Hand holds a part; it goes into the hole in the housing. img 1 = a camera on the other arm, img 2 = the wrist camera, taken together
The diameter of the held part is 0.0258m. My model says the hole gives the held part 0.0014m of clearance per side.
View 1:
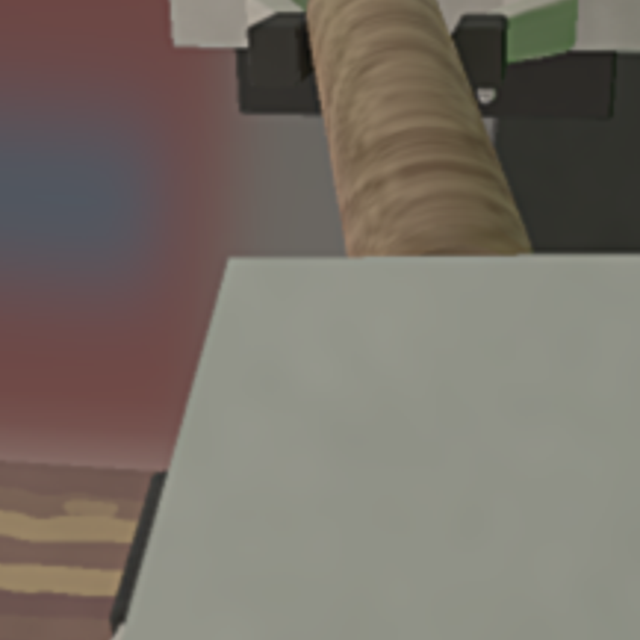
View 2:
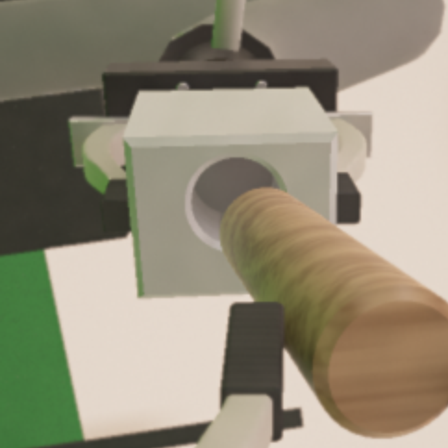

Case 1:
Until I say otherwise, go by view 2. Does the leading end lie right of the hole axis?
Yes
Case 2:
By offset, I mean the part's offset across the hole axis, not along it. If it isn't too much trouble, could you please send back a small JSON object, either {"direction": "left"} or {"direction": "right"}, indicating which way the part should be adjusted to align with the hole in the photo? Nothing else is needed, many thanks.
{"direction": "left"}
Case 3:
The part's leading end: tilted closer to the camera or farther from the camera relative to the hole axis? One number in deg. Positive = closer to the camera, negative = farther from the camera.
-7
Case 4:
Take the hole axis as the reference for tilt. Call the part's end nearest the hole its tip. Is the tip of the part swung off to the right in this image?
No.
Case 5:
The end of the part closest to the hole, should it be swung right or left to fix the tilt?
It should be swung right.
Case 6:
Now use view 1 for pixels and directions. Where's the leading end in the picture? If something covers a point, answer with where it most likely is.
(454, 316)
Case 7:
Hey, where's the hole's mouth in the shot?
(517, 416)
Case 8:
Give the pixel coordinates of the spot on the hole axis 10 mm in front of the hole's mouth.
(511, 376)
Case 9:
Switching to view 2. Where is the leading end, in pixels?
(263, 232)
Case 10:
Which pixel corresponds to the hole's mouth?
(236, 204)
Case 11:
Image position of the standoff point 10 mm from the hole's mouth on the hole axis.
(238, 214)
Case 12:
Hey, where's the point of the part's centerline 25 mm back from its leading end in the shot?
(282, 251)
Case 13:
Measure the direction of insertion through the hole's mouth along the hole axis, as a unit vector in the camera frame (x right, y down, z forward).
[-0.08, -0.45, 0.89]
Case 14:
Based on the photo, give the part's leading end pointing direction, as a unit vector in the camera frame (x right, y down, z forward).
[-0.20, -0.31, 0.93]
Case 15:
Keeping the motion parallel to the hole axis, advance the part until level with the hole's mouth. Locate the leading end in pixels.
(257, 203)
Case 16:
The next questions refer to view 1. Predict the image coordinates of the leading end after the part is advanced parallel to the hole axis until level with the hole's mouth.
(463, 416)
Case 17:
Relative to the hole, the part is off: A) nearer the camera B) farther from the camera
A
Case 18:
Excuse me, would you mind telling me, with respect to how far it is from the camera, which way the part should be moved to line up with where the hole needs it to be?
Farther from the camera
